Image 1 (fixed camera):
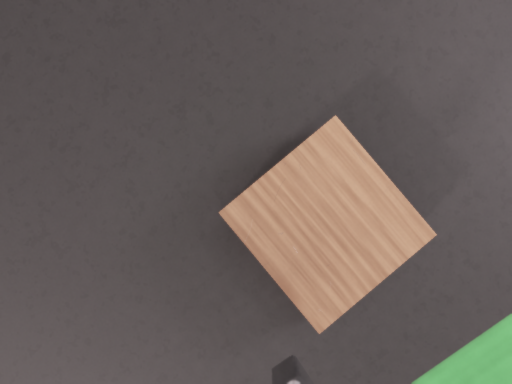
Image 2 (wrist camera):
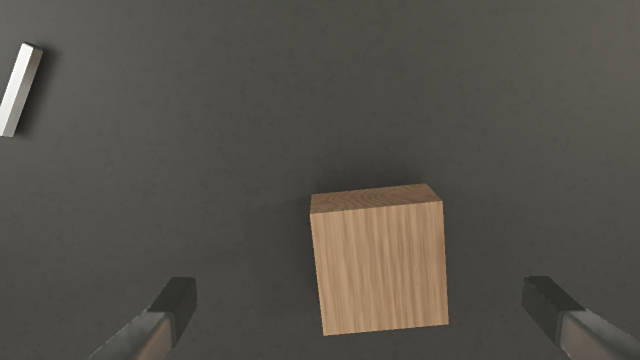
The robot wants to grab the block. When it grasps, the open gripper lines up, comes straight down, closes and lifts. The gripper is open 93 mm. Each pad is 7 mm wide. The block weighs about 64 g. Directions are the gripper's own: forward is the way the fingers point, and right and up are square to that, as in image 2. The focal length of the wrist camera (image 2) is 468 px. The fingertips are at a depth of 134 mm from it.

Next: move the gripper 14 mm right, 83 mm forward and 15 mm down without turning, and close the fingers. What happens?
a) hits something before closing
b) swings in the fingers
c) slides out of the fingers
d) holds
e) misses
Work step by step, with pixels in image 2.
Open fingertips: (275, 242) and (475, 241)
Their height above the table: 16 mm
Way in: clear.
The fingers overlap it by 17 mm from their tips.
Width at the pads: 56 mm
Once gripped, the pads press on it about 5° from head-on.
Weight: about 64 g
Center of mass: (376, 256), 7 mm horizontally from the middle of where it's gripped
The pads can hold that.
Answer: d

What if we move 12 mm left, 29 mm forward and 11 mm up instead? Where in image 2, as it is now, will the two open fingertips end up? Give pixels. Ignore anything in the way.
(183, 224) and (454, 223)

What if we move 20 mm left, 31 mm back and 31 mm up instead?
(55, 223) and (502, 221)
